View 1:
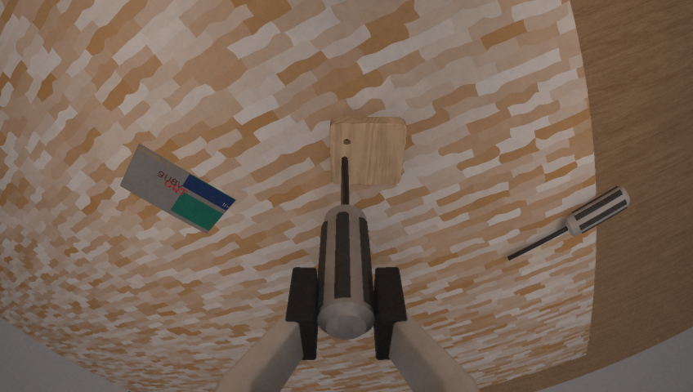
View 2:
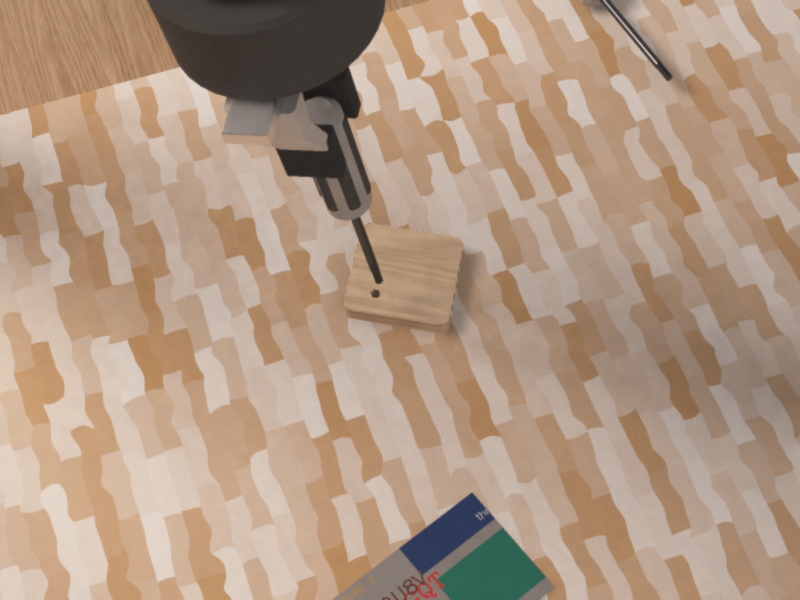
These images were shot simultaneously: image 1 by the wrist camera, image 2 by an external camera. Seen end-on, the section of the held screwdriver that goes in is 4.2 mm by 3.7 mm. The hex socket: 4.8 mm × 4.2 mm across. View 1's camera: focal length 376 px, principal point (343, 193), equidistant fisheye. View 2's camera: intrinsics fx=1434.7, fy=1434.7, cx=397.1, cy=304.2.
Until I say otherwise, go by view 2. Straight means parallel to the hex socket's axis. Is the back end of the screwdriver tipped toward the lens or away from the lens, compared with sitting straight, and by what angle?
Away from the lens, 2.7°

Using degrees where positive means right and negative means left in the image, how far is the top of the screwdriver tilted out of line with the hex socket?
-11.3°

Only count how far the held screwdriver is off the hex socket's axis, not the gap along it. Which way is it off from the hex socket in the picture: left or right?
Right

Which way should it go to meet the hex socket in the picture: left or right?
Left

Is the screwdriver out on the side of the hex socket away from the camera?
No

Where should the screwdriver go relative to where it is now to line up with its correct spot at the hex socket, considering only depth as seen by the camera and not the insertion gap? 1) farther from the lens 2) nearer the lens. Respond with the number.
1

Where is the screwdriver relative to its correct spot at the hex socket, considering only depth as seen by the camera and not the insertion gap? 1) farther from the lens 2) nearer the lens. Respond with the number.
2
